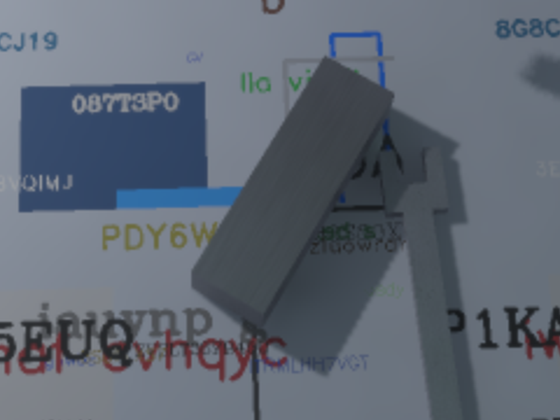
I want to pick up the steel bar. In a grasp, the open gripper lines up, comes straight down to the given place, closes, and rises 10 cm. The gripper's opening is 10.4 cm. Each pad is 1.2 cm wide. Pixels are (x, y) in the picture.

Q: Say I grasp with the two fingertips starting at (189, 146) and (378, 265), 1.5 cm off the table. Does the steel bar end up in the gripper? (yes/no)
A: yes
